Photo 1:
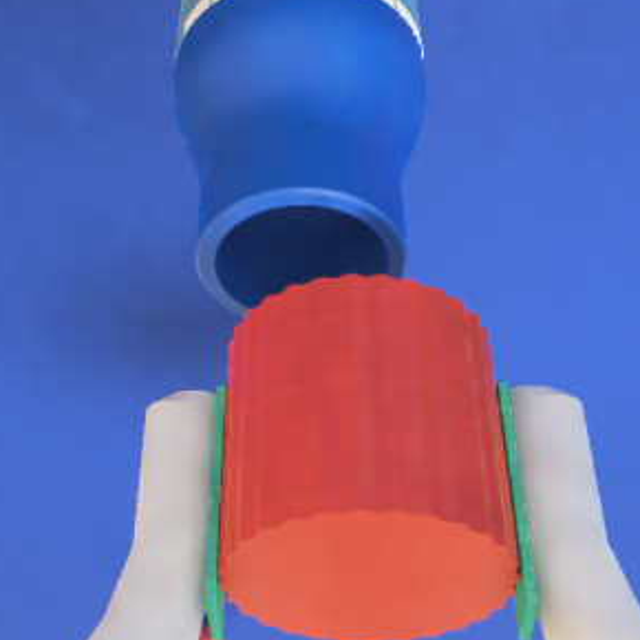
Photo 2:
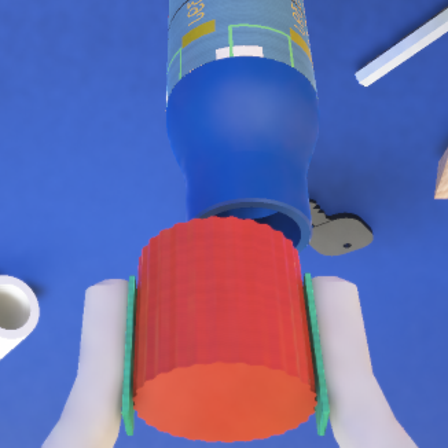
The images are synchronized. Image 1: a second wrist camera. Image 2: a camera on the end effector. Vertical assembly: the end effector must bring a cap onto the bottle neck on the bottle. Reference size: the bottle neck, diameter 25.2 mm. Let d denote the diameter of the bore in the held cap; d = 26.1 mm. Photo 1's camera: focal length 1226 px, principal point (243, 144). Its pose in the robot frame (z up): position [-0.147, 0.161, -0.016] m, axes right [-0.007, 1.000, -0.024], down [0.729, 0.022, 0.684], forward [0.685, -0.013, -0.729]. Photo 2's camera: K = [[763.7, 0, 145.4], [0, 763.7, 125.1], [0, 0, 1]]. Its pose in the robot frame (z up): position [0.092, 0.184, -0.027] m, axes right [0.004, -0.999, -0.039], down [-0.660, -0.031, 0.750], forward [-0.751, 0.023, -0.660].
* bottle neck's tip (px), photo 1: (301, 265)
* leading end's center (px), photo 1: (358, 354)
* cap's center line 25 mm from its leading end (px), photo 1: (367, 562)
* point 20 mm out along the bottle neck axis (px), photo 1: (303, 407)
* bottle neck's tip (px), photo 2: (248, 237)
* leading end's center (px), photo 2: (218, 264)
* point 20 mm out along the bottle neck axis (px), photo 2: (254, 329)
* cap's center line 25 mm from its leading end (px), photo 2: (223, 393)
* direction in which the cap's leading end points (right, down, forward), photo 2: [0.03, -0.72, 0.70]
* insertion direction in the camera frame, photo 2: [0.04, -0.75, 0.66]
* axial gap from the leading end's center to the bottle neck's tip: 9 mm
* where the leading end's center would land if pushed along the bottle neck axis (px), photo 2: (217, 223)
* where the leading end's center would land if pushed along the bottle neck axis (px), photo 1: (355, 291)

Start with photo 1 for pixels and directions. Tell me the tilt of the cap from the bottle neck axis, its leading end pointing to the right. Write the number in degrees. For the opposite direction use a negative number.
1

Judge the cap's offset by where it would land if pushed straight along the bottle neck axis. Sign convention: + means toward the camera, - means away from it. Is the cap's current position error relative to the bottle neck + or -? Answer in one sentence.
The error is -.

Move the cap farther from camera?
No

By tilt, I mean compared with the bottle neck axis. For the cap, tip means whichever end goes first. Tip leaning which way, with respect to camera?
Toward the camera.

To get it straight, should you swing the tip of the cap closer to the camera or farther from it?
farther

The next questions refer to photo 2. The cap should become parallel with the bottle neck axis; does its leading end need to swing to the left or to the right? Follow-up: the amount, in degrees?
right, 1°
